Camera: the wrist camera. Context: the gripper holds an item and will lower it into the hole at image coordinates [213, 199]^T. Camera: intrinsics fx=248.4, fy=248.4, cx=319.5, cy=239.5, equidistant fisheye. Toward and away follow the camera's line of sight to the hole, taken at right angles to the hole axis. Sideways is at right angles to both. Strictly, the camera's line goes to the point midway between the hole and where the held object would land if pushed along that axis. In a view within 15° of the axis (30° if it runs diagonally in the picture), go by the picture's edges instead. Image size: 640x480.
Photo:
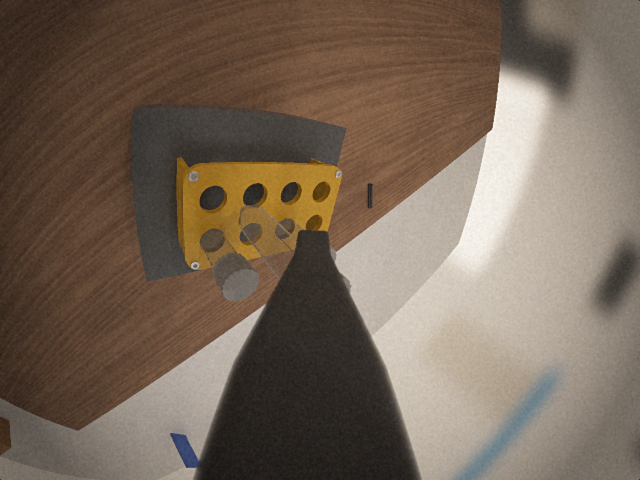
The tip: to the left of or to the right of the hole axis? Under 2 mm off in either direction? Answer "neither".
Right
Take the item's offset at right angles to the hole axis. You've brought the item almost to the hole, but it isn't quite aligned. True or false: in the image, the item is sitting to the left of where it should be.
False
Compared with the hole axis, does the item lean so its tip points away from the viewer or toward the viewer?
Away
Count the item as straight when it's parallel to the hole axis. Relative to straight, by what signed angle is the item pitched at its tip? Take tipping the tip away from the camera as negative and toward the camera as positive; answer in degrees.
-3.1°
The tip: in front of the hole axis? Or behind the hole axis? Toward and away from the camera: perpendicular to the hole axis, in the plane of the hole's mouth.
Behind
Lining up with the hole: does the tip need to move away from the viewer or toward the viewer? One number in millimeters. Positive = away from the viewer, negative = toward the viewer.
-12.4
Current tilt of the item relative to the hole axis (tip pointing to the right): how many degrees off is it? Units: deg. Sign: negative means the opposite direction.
1.8
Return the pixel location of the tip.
(243, 209)
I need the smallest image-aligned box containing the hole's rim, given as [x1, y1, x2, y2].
[199, 185, 227, 213]
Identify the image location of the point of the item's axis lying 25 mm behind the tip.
(261, 229)
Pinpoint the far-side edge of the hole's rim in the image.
(221, 209)
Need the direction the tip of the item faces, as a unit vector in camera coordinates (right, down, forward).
[-0.58, -0.48, 0.66]
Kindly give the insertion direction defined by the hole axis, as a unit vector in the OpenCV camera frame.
[-0.62, -0.49, 0.61]
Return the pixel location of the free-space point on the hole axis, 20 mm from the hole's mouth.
(225, 214)
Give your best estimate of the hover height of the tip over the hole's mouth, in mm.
9.5
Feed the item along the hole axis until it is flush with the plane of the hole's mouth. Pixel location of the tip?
(237, 202)
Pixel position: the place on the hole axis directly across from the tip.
(218, 206)
